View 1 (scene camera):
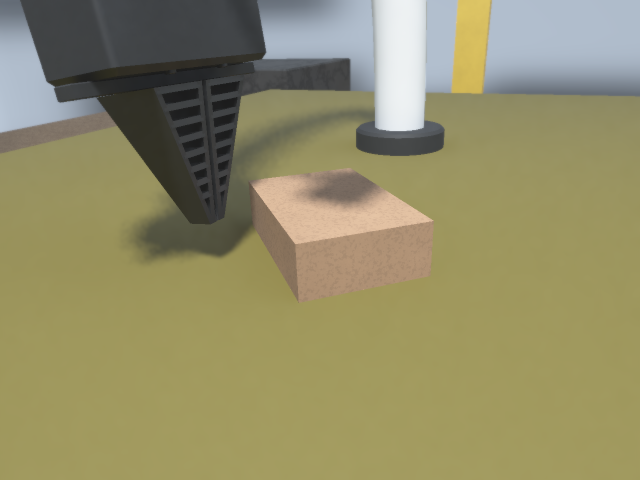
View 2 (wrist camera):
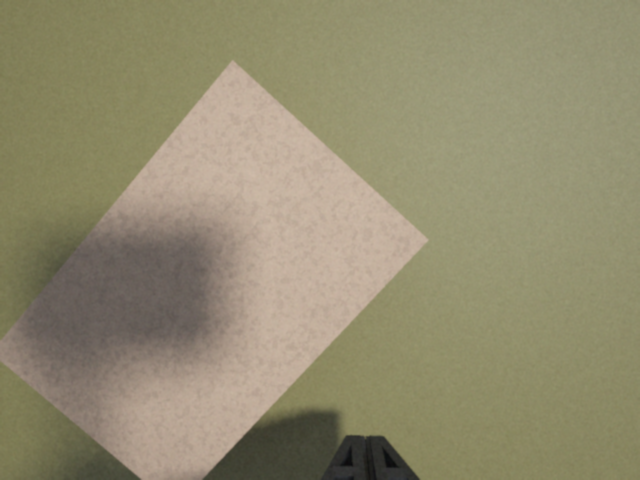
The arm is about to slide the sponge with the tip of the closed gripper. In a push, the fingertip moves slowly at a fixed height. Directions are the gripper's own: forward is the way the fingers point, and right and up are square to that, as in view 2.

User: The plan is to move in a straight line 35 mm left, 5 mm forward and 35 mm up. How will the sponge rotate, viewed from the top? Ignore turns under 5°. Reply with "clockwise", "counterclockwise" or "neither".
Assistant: neither

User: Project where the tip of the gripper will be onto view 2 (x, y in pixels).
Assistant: (242, 335)
